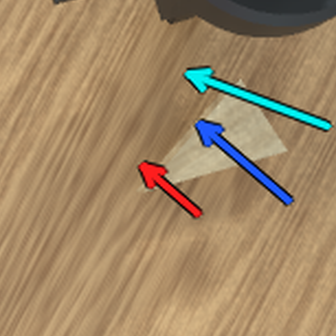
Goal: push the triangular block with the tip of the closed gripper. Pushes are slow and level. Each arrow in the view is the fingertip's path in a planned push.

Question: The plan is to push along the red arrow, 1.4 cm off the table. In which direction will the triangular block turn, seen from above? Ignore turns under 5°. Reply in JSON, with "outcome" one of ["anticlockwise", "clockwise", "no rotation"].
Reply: {"outcome": "clockwise"}
